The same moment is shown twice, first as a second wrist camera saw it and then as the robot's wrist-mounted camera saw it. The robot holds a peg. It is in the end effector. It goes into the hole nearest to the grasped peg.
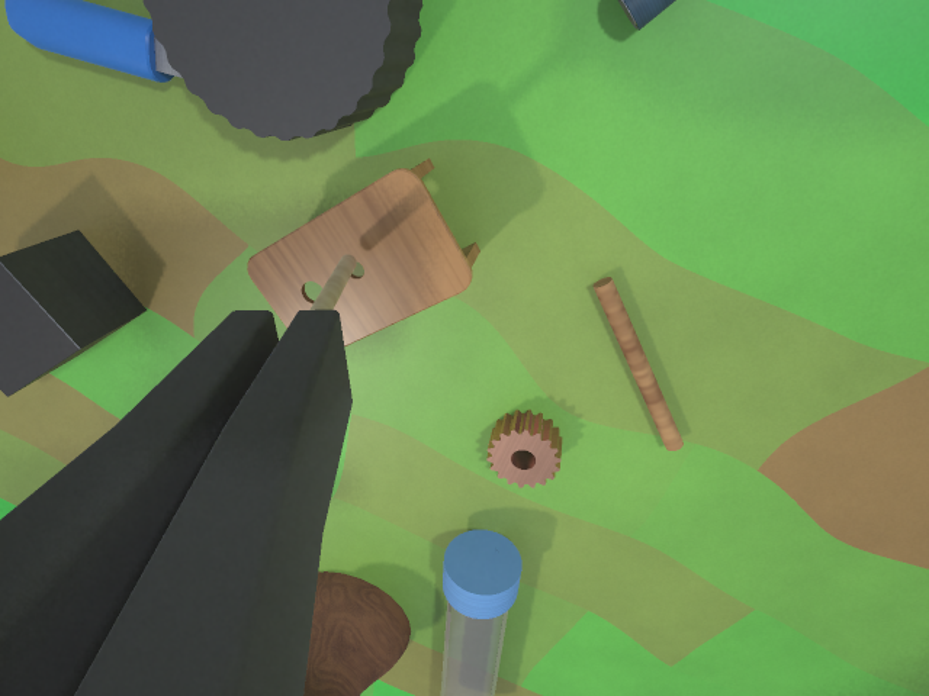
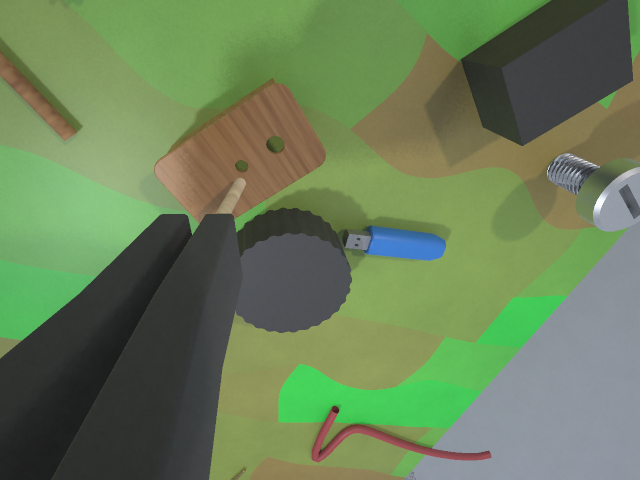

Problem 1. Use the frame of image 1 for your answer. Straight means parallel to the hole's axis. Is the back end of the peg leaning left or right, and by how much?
Right, 10°

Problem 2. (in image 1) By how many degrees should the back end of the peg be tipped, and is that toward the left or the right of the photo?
10°, toward the left.

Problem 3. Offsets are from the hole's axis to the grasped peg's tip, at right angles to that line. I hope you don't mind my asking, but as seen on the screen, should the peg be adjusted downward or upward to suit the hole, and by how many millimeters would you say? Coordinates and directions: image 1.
Downward, 4.1 mm

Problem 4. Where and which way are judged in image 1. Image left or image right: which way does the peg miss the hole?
Image right

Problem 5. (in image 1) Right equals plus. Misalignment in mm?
0.7 mm

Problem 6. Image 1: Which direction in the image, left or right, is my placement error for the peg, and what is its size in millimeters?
Right, 0.7 mm
